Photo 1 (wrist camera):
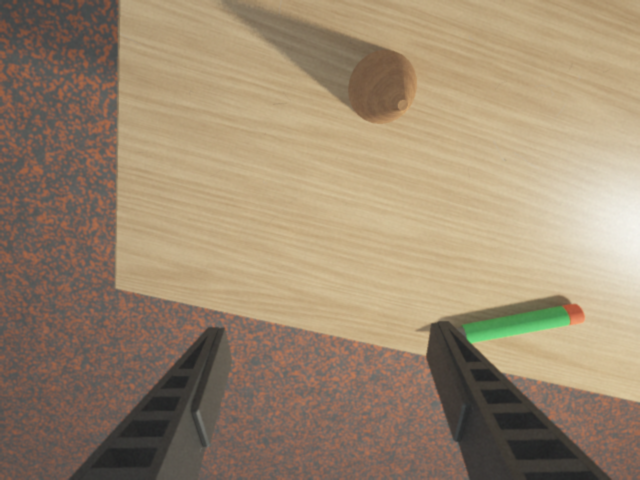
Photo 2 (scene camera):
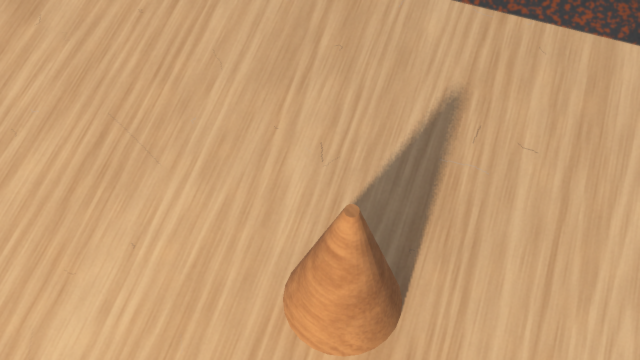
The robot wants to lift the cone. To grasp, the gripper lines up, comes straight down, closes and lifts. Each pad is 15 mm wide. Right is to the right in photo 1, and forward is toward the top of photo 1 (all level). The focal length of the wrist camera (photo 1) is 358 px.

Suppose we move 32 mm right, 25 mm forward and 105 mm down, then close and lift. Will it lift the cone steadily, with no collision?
No
